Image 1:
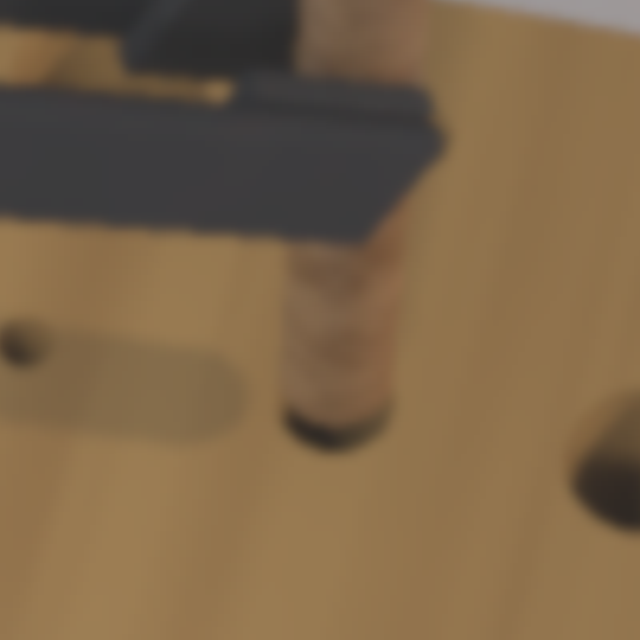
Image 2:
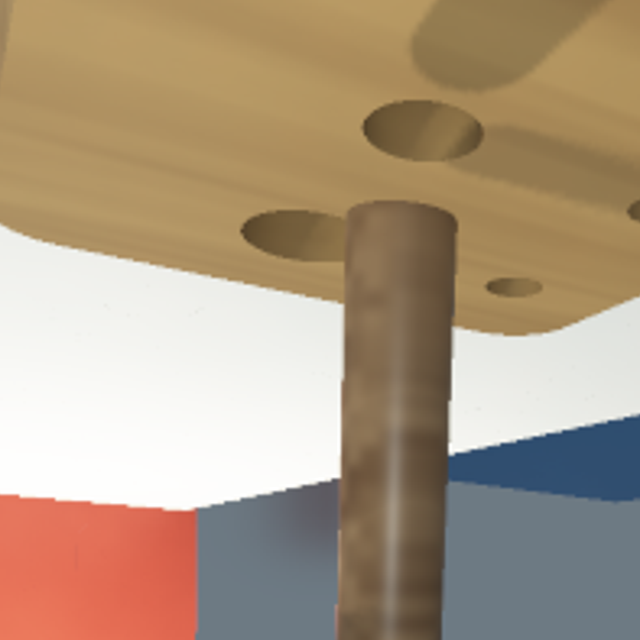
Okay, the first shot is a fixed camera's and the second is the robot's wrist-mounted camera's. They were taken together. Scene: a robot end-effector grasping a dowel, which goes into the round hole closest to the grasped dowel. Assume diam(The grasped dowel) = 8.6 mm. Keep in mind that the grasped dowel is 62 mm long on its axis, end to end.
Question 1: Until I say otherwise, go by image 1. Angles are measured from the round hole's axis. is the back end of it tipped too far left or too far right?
right
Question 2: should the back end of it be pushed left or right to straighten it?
left
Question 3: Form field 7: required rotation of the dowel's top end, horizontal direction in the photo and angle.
Left, 5°
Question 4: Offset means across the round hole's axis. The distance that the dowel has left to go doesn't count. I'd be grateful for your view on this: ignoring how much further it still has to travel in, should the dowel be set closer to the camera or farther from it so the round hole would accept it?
farther
